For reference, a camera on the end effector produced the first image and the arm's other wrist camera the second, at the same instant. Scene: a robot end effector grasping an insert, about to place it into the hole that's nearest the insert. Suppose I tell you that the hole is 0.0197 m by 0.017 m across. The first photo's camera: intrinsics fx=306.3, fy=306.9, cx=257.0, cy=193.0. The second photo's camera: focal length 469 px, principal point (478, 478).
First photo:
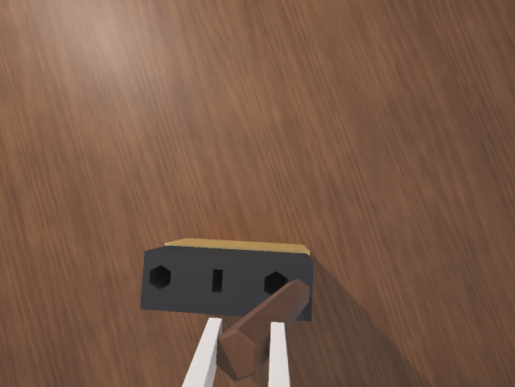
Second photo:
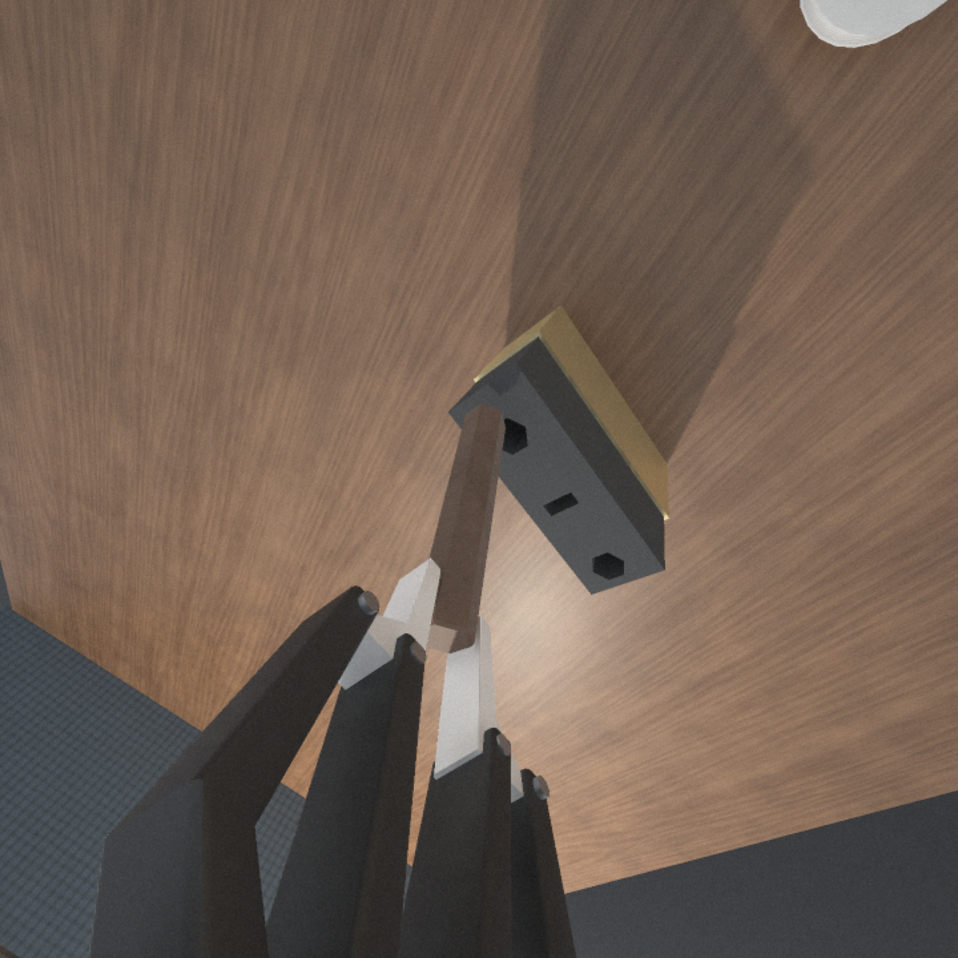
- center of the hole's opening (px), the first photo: (276, 284)
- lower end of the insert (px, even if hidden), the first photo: (297, 292)
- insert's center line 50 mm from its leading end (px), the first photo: (277, 312)
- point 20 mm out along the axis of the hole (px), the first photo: (275, 291)
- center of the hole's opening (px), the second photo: (509, 436)
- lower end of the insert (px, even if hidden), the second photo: (485, 419)
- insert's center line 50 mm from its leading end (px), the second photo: (470, 499)
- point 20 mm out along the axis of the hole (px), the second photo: (498, 455)
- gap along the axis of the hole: 11.5 mm
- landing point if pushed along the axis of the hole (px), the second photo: (493, 410)
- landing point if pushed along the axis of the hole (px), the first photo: (296, 288)
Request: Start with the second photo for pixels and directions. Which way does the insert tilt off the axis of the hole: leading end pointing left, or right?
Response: left
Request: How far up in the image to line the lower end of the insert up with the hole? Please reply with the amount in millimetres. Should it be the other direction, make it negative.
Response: -12.5
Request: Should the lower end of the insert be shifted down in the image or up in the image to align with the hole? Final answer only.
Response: down
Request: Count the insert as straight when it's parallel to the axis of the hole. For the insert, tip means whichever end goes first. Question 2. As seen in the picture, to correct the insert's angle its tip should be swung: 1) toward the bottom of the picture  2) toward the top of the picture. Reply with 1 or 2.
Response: 1
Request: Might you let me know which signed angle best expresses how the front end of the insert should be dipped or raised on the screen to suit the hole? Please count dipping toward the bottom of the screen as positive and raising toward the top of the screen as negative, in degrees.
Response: +12°
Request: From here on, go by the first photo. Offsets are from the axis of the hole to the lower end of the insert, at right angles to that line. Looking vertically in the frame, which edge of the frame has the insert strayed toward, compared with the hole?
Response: The bottom edge
